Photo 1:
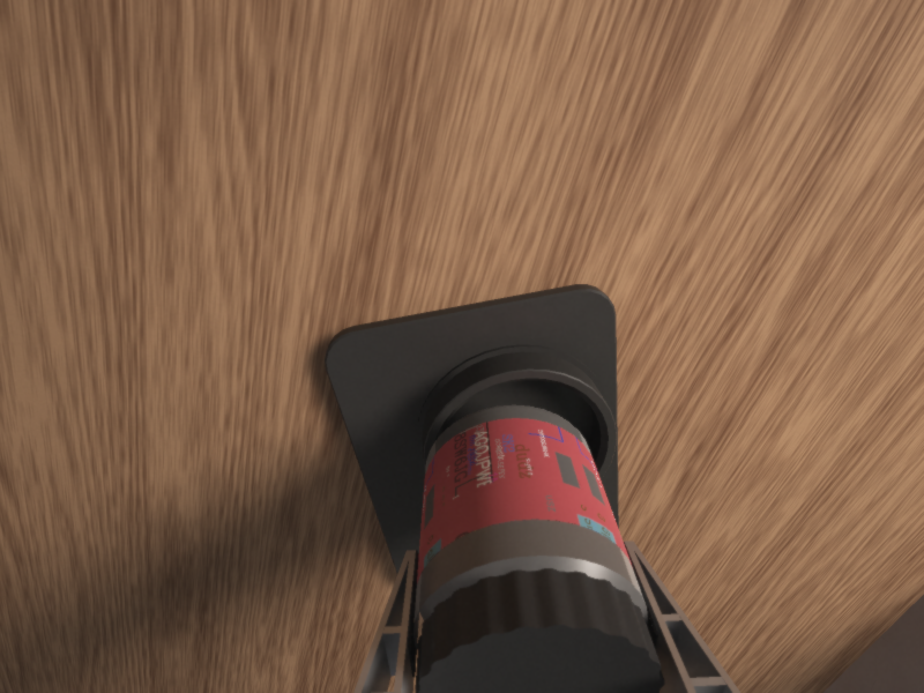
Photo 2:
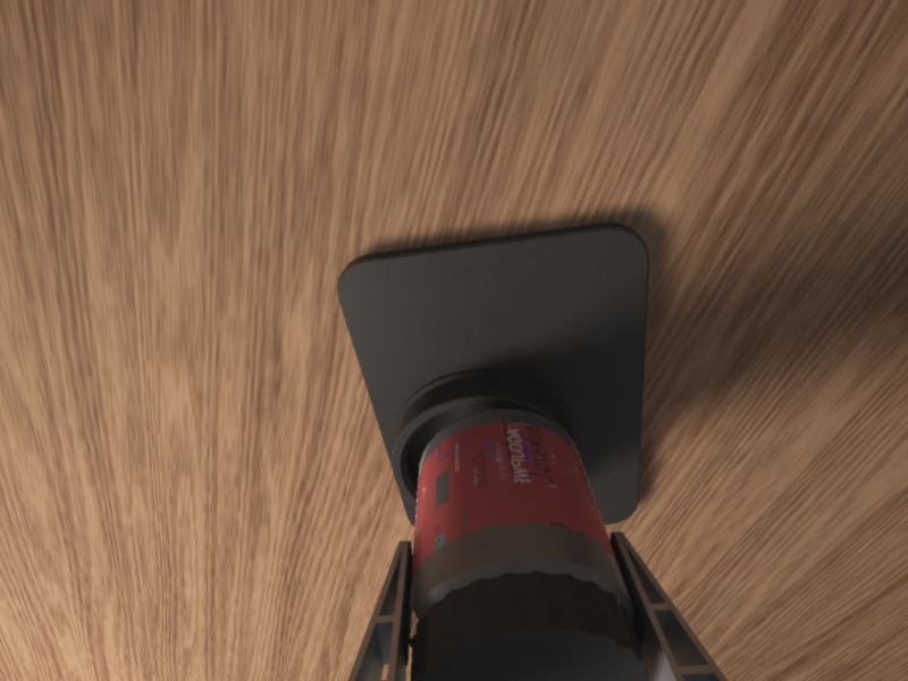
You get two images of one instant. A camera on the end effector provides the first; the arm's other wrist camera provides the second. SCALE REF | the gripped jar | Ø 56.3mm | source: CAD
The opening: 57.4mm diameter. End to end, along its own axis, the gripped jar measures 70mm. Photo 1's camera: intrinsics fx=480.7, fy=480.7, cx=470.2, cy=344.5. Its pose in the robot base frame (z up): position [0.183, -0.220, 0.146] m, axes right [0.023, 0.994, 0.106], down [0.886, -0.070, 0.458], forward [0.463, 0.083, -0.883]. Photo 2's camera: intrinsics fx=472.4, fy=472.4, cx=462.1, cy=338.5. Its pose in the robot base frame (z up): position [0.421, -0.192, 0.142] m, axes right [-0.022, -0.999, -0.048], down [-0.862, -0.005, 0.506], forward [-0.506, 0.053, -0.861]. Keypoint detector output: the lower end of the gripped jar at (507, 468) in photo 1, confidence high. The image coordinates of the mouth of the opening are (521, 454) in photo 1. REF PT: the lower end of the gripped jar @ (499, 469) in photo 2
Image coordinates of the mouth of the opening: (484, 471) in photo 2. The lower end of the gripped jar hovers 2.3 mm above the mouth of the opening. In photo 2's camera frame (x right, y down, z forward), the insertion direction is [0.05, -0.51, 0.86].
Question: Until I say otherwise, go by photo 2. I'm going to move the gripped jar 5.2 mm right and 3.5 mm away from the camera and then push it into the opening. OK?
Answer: No. That move goes the wrong way. Swing the gripped jar's back end 4° left, pivoting on its leading end. Move the gripped jar 5.2 mm left and 3.5 mm away from the camera. Then push it straight in.
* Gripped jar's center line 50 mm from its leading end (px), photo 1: (527, 609)
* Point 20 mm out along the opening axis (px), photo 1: (534, 497)
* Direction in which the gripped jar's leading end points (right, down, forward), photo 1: [-0.03, -0.48, 0.87]
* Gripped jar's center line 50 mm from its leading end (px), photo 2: (517, 608)
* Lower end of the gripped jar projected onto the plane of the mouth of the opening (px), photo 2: (498, 464)
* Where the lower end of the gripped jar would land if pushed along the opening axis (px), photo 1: (506, 463)
